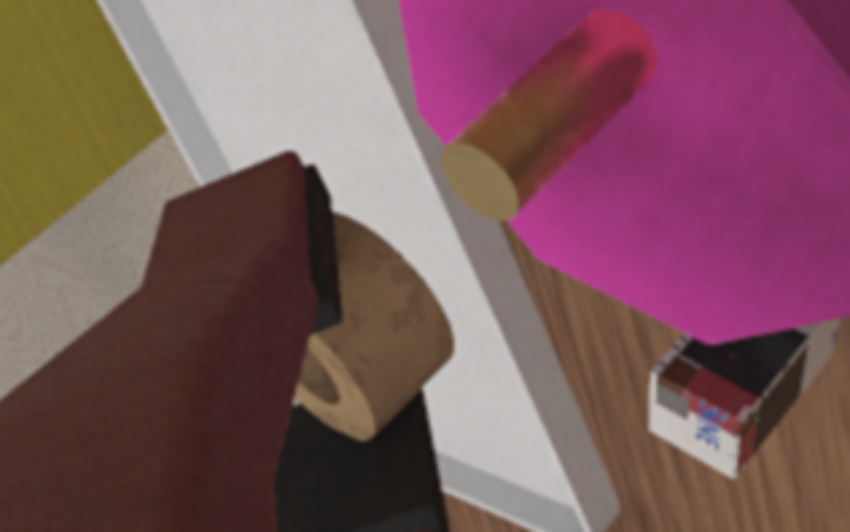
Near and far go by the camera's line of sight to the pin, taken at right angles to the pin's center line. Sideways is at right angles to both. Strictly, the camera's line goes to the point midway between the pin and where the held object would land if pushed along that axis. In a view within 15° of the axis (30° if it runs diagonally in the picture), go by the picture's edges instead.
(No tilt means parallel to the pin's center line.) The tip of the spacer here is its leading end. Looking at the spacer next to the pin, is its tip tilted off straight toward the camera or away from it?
Its tip is tilted off toward the camera.
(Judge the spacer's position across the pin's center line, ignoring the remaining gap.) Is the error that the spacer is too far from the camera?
No
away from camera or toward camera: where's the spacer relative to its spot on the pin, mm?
toward camera, 1.5 mm
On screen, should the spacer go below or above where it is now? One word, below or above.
above
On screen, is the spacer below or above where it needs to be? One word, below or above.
below
